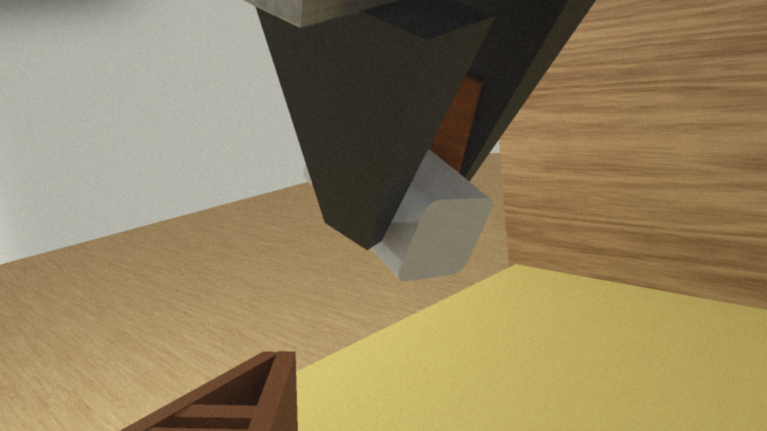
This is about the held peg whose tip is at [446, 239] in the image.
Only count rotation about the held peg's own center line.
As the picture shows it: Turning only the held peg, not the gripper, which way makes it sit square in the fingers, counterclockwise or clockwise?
Counterclockwise
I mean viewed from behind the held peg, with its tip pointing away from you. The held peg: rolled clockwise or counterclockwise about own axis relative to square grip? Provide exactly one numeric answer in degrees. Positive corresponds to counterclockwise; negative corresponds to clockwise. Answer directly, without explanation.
13
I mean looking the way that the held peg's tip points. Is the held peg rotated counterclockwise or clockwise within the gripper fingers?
Counterclockwise
